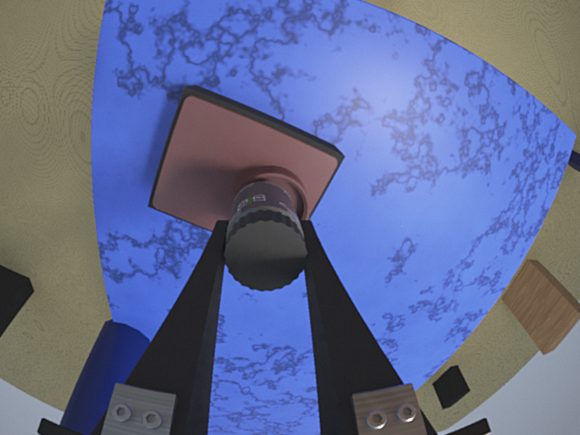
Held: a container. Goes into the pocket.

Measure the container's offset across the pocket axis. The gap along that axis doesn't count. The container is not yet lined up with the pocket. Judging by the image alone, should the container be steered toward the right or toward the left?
Toward the right

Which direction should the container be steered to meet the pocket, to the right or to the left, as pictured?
It should be steered to the right.

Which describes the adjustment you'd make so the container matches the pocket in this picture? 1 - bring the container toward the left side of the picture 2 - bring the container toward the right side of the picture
2

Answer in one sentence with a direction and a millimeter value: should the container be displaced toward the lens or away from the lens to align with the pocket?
It should be displaced 4.8 mm away from the lens.

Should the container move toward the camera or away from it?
away

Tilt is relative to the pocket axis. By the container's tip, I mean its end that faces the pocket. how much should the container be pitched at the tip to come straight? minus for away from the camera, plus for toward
+7°
